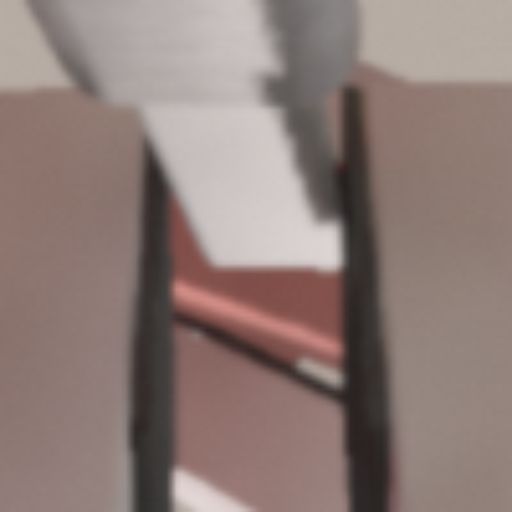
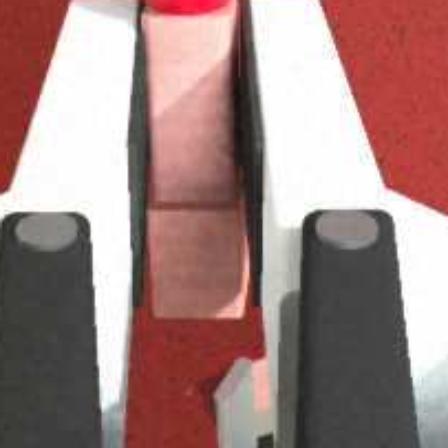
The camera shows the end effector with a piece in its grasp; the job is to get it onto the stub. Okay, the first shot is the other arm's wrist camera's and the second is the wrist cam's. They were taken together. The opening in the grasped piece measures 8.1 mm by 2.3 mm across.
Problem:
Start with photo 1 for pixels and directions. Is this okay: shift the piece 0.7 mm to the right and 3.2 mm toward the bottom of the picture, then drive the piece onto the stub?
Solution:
Not yet. Tilt the piece's back end 8° to the right and 3° toward the bottom of the picture, pivoting on its leading end. Twist it 19° clockwise, as seen from its back end. Then make that move, and guide it straight on.
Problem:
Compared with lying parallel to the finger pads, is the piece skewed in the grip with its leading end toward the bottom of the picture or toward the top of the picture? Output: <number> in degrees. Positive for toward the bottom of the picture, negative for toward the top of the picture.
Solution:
2
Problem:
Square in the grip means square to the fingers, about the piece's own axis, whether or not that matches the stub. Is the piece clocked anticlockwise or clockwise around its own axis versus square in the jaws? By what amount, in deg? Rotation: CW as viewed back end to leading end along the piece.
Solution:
clockwise, 7°
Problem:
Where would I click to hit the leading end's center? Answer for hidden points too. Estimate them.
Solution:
(277, 229)
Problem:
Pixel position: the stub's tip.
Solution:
(277, 247)
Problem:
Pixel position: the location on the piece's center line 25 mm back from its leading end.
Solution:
(241, 277)
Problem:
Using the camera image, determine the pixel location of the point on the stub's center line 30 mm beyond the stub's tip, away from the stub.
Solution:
(305, 332)
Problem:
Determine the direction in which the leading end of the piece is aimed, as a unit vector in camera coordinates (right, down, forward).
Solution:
[0.07, -0.11, -0.99]
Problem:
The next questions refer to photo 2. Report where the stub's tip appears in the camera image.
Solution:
(233, 378)
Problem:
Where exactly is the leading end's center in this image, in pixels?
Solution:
(205, 285)
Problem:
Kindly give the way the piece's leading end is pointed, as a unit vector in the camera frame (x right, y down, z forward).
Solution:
[0.06, 0.95, 0.30]
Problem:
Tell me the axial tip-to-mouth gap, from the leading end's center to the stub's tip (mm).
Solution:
11.9 mm
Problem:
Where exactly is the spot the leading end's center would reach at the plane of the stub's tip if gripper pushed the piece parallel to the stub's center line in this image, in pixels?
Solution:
(211, 368)
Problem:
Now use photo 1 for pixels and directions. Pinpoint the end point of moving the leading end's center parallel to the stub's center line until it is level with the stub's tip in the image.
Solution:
(264, 188)
